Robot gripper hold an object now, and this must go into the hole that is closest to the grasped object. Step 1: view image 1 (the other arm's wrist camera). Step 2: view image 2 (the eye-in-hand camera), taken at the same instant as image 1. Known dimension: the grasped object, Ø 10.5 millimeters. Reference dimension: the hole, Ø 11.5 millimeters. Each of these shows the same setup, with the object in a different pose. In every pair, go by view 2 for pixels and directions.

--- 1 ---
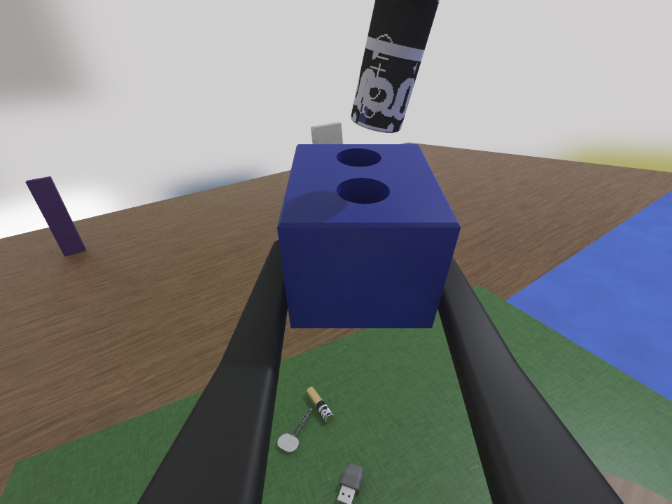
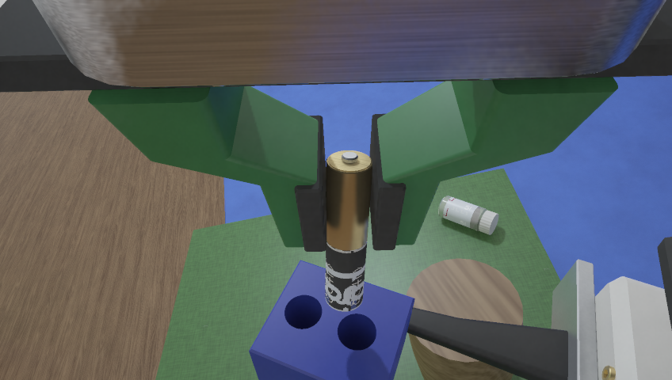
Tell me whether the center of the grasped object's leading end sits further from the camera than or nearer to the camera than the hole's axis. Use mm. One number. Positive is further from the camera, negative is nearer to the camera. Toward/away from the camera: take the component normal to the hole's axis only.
3.7
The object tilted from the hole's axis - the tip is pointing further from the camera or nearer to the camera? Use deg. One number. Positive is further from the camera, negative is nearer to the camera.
-11.4
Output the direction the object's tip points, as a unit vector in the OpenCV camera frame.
[-0.02, 0.84, 0.55]
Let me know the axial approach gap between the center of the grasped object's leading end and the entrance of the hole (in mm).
12.2

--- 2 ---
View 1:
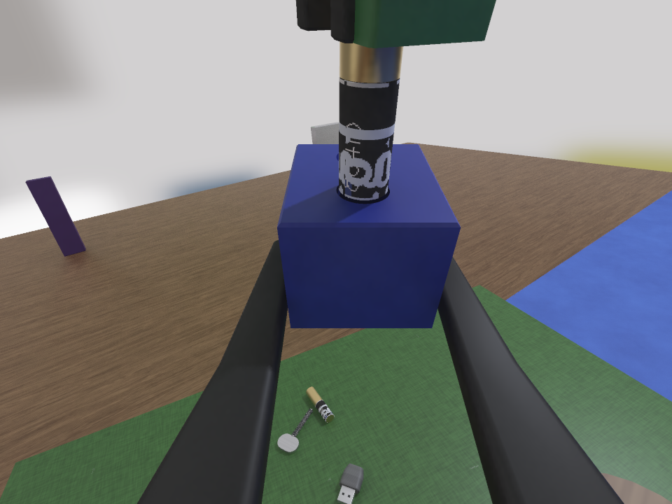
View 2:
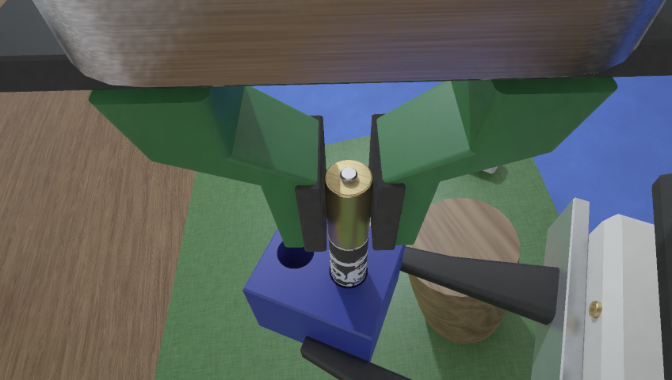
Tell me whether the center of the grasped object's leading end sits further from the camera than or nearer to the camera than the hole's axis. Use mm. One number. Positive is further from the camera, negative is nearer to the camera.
0.0
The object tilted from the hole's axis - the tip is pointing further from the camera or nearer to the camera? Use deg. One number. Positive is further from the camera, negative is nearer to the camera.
0.0
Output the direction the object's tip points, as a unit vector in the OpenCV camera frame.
[0.02, 0.61, 0.79]
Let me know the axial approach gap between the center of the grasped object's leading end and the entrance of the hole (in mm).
0.2
